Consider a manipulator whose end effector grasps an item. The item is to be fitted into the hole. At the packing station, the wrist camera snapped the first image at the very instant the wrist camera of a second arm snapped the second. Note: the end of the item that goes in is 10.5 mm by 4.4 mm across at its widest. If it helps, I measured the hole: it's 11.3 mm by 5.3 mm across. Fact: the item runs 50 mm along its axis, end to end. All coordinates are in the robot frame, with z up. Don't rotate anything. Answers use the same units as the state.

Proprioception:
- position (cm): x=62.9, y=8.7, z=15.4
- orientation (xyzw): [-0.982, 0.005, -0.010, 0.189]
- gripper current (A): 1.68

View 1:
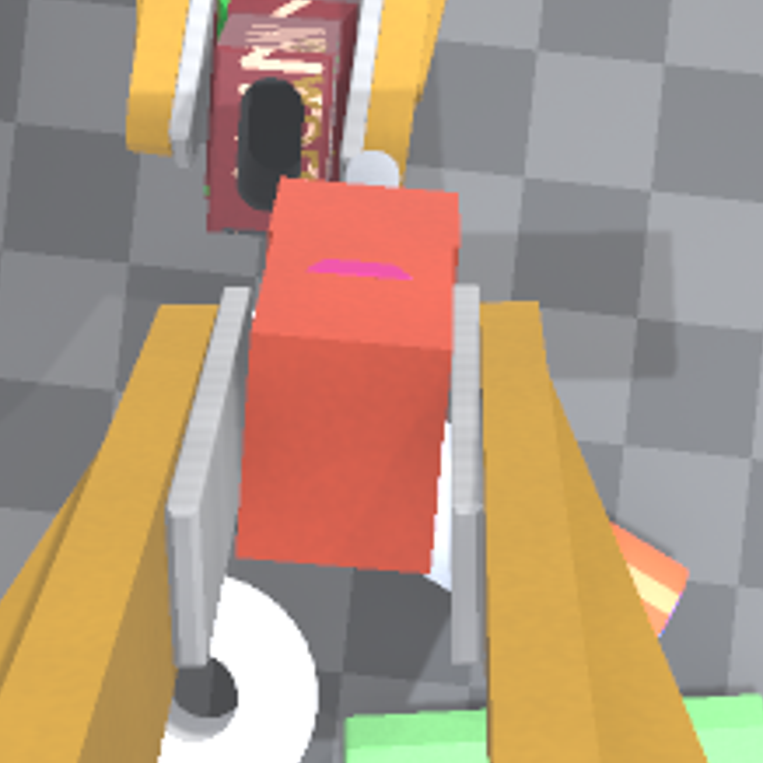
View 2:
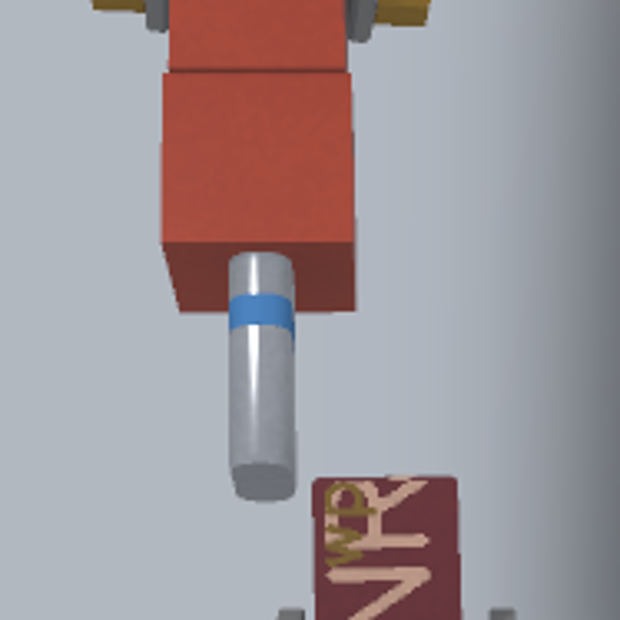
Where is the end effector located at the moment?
x=62.9, y=8.7, z=15.4
